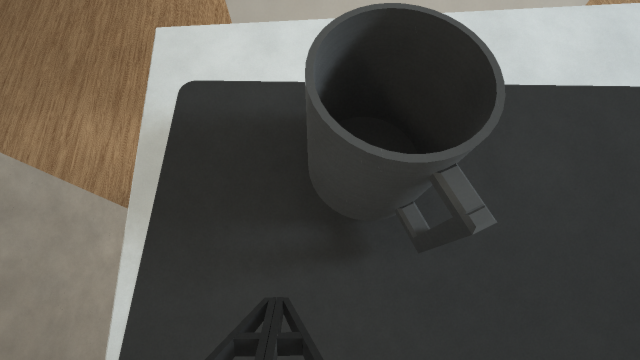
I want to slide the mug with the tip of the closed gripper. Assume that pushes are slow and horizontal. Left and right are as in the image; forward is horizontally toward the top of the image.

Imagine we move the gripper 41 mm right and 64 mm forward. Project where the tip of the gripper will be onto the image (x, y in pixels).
(379, 142)

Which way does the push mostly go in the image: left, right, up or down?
up

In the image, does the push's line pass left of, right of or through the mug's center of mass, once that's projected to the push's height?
Through it

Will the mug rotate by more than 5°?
No

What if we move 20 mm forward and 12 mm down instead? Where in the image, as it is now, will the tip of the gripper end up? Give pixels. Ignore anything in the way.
(281, 248)

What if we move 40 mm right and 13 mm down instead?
(384, 302)

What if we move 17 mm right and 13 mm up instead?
(327, 305)

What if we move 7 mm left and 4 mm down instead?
(258, 303)

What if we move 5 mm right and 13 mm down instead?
(294, 302)

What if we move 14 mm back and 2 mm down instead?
(274, 351)

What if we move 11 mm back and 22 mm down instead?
(281, 331)
